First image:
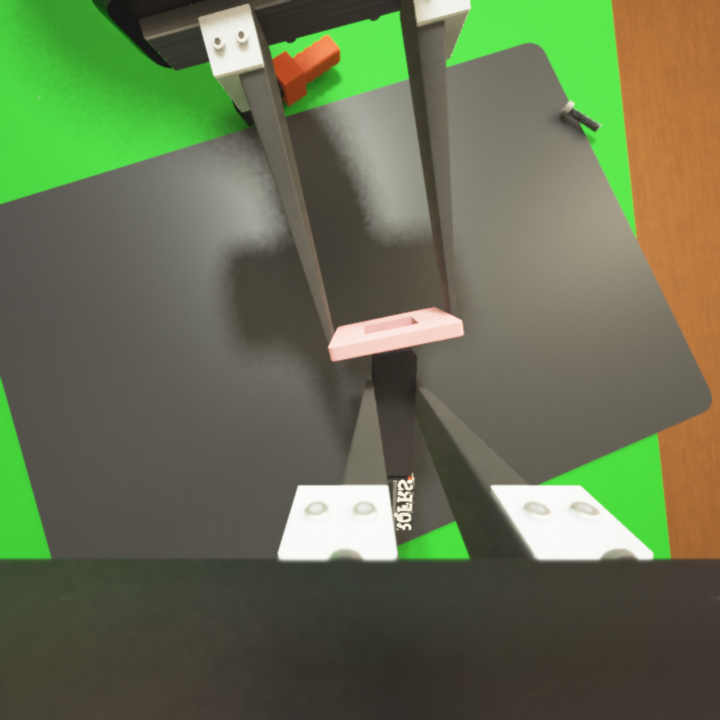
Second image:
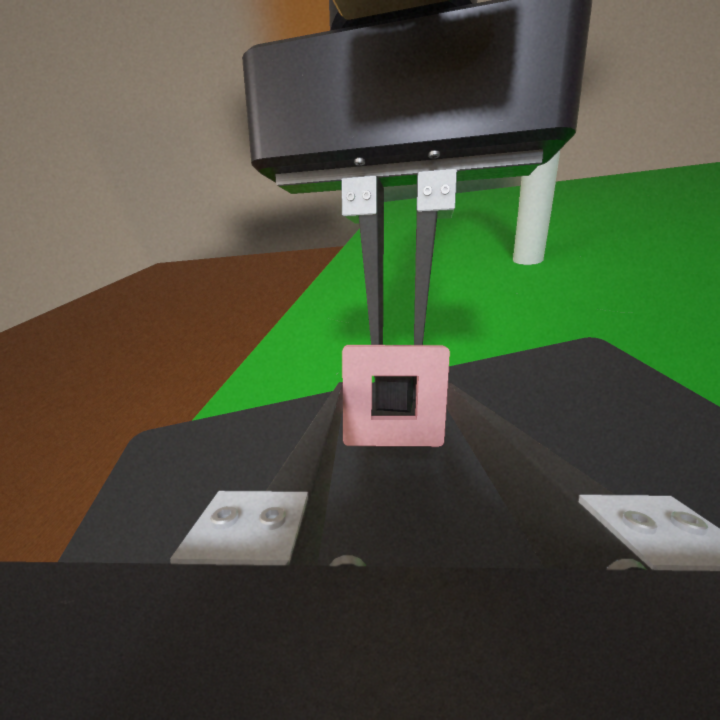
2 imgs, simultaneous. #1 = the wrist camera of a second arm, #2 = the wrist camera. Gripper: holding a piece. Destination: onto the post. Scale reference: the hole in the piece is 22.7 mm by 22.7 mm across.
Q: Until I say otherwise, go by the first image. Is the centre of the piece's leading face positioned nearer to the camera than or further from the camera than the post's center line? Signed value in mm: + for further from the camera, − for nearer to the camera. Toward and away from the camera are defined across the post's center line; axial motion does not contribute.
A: -2.6
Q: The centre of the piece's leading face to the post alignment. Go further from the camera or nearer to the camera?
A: further
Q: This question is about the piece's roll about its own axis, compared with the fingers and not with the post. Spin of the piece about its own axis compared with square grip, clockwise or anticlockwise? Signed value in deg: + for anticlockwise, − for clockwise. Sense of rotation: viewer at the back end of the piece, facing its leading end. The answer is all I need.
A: 0
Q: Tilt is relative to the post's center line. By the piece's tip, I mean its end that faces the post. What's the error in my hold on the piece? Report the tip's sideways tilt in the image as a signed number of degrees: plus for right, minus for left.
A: 12°
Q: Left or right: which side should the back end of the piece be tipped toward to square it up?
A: Right
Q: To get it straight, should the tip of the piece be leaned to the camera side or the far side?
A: Lean it 2° to the camera side.
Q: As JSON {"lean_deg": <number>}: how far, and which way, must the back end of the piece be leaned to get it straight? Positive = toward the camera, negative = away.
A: {"lean_deg": -2}
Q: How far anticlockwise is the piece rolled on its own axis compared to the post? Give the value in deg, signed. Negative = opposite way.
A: -1
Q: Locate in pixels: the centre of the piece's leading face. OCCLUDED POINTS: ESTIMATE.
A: (391, 336)
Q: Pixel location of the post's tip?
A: (393, 347)
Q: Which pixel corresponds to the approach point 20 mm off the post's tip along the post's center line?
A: (394, 302)
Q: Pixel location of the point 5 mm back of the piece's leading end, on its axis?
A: (389, 325)
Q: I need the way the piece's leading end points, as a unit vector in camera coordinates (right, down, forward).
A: [0.20, 0.95, 0.25]
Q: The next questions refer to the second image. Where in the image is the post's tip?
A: (392, 395)
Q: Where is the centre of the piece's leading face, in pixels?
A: (393, 394)
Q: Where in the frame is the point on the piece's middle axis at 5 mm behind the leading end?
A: (394, 397)
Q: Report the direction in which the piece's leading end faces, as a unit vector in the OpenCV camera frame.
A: [0.01, -0.21, 0.98]
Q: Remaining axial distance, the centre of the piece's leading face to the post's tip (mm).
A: 5.5 mm
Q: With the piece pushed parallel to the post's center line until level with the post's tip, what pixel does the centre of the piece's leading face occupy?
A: (394, 391)
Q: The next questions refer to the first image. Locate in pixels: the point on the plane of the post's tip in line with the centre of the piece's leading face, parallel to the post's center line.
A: (391, 348)
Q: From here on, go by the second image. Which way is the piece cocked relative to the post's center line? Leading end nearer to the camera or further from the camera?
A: further
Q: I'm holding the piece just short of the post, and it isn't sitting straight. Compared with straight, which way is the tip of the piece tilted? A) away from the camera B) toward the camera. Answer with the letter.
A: A
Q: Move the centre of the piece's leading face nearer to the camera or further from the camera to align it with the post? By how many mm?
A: further, 2.7 mm
